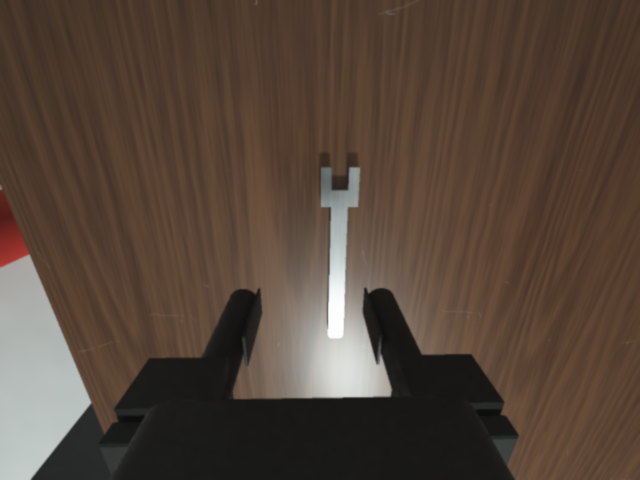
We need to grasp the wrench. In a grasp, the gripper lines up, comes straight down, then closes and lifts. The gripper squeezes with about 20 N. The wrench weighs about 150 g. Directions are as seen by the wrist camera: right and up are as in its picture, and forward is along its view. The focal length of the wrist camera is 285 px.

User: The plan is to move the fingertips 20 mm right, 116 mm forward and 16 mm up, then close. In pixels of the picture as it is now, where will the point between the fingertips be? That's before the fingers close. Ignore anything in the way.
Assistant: (338, 253)

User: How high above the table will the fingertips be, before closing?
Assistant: 3 mm

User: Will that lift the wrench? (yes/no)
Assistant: yes

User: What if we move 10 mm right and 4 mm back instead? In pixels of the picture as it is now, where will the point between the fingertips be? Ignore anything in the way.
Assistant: (334, 302)

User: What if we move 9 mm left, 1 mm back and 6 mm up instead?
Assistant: (291, 287)

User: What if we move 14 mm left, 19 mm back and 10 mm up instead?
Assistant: (275, 284)

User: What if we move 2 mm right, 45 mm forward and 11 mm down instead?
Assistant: (317, 303)
